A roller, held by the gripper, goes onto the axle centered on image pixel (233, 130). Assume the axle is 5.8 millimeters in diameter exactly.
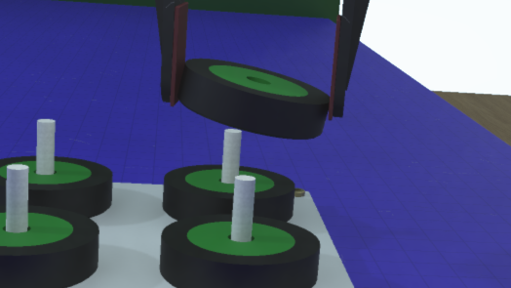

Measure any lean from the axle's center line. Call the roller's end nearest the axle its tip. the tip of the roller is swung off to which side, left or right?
left

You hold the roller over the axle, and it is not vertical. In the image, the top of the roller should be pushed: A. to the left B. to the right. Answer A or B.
A

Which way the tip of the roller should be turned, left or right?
It should be turned to the right.

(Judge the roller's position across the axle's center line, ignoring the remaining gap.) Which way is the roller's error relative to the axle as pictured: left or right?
Right

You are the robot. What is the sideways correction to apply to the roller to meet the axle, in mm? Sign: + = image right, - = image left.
-4.9 mm

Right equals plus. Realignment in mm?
-4.9 mm

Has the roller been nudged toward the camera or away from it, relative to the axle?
Toward it

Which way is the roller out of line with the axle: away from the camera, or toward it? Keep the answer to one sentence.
It is out of line toward the camera.

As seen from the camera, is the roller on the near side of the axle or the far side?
near
